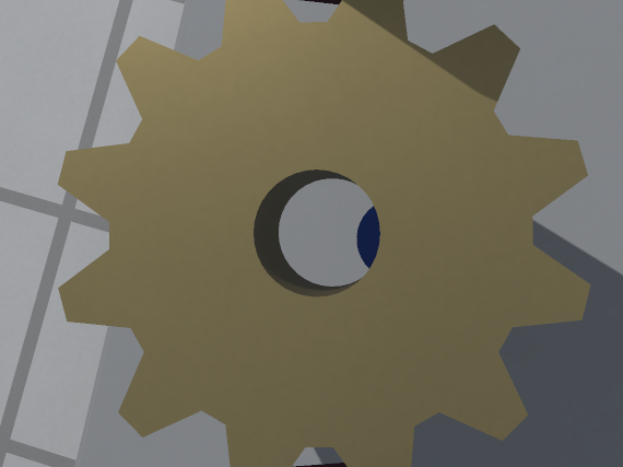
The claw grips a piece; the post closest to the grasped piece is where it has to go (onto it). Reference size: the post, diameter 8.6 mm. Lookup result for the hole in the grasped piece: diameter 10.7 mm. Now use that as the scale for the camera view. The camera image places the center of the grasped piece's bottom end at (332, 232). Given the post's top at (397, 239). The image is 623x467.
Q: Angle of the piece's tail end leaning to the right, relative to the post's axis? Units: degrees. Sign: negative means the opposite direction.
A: 0

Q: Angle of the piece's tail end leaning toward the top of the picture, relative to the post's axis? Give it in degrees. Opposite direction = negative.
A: 0

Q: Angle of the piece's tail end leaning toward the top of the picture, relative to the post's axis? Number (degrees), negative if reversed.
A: 0

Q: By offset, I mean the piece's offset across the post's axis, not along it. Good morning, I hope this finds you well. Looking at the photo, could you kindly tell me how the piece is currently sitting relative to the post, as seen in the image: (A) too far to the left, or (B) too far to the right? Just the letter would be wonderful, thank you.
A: A

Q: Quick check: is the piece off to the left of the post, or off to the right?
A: It's off to the left.

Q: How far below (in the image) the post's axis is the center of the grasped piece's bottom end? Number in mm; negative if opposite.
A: -0.7
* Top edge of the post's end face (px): (397, 205)
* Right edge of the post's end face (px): (431, 239)

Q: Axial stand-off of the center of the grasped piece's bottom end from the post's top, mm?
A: Hard to tell when looking along the axis: probably 0 to 12 mm. A look from the side would help.
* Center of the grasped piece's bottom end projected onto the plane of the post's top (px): (336, 232)
